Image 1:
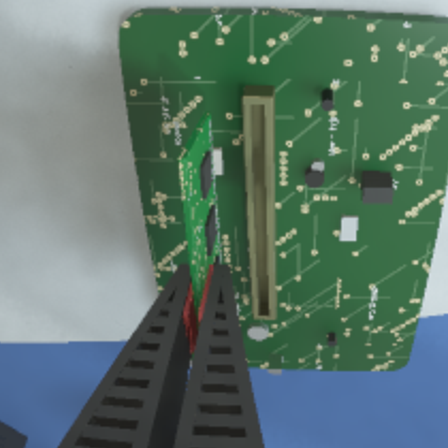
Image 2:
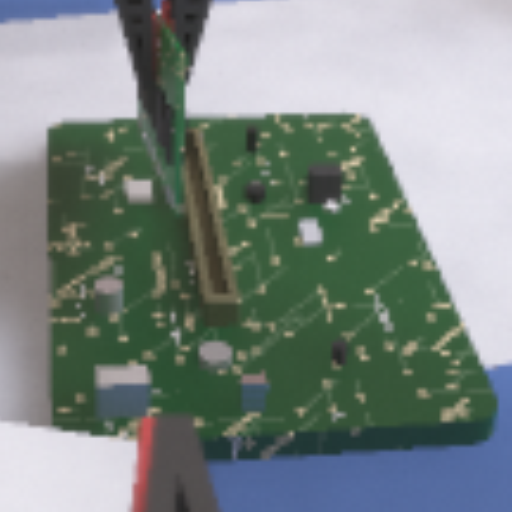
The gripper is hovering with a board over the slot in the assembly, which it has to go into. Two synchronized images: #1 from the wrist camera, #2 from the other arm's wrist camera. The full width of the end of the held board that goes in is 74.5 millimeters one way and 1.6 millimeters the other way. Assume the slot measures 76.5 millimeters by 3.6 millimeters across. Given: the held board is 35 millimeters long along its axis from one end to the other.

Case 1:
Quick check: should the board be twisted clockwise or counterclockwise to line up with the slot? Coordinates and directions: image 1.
clockwise

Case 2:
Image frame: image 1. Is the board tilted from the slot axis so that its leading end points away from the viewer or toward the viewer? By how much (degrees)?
away, 13.0°

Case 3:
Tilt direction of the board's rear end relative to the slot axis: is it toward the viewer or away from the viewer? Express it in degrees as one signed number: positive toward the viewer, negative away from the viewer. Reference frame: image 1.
+13.0
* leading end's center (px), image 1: [217, 245]
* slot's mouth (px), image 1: [260, 225]
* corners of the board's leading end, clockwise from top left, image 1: [204, 118], [210, 118], [231, 349], [225, 349]
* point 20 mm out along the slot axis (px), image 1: [254, 274]
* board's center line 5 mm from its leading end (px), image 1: [215, 254]
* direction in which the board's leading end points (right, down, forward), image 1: [-0.05, -0.35, 0.94]
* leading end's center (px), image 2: [157, 167]
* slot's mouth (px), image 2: [202, 204]
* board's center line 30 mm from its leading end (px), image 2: [160, 41]
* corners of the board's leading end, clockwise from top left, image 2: [138, 128], [144, 128], [180, 214], [173, 214]
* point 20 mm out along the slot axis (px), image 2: [204, 130]
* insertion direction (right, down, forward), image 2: [-0.04, 0.87, 0.50]
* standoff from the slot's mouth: 10 mm
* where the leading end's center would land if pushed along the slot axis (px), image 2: [157, 204]
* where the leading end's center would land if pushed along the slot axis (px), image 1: [222, 222]
